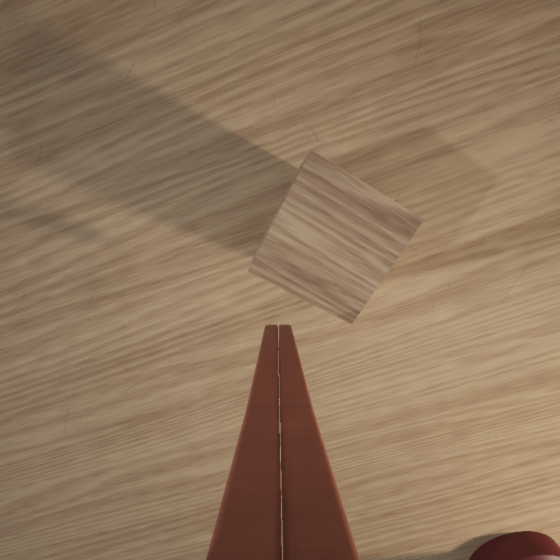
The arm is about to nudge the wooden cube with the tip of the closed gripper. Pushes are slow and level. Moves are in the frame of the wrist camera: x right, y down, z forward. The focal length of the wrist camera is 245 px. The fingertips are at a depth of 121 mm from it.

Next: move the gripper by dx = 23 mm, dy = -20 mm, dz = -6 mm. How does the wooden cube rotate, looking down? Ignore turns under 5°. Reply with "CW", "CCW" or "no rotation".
CCW
